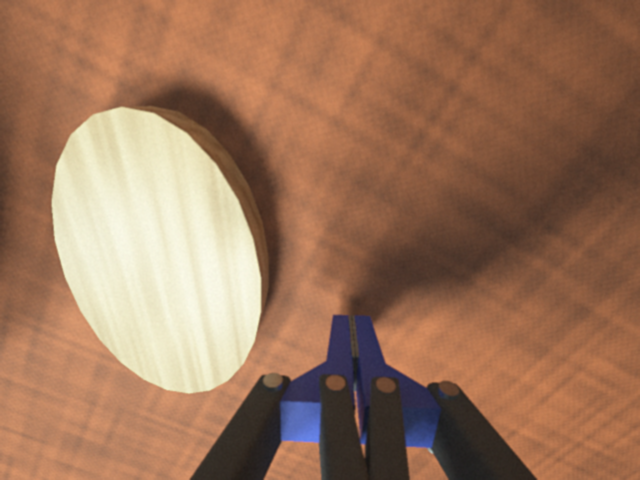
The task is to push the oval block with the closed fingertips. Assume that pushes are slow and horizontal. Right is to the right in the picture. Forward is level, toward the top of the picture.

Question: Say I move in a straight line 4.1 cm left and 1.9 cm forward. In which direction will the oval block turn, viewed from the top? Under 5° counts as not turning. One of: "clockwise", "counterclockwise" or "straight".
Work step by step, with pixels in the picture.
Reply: The push goes from (350, 331) to (223, 281).
In the picture, it goes mostly left.
The center of mass is at (172, 266).
The push's line passes through the center of mass.
Pushing left, through the center of mass, slides it with almost no turn.
Answer: straight
